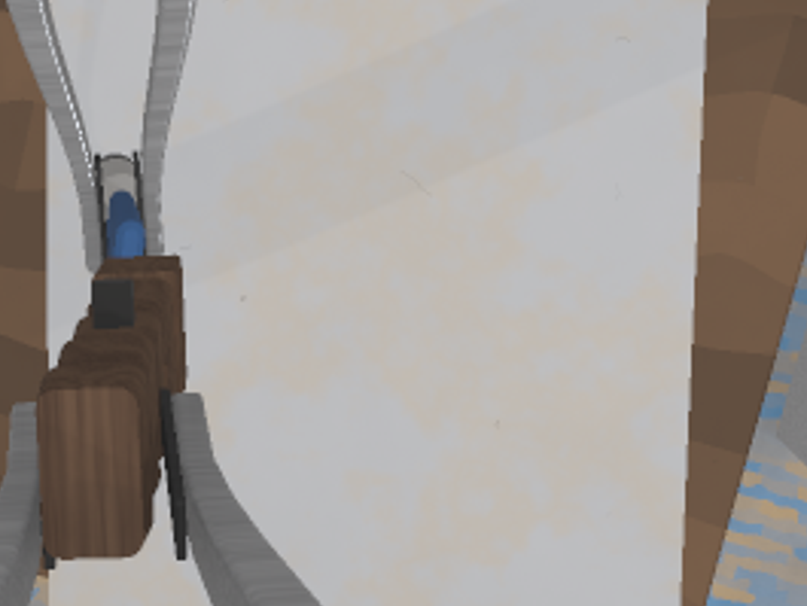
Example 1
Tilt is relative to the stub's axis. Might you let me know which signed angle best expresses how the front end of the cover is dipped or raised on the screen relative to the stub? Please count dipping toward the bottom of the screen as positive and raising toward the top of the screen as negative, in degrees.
+3°
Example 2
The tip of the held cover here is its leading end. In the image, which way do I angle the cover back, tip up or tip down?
Tip up
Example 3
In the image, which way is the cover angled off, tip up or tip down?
Tip down
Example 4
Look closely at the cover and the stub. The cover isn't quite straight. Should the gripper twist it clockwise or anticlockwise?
clockwise
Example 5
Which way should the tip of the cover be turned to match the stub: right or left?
Left
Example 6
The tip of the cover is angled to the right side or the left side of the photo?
It is angled to the right side.
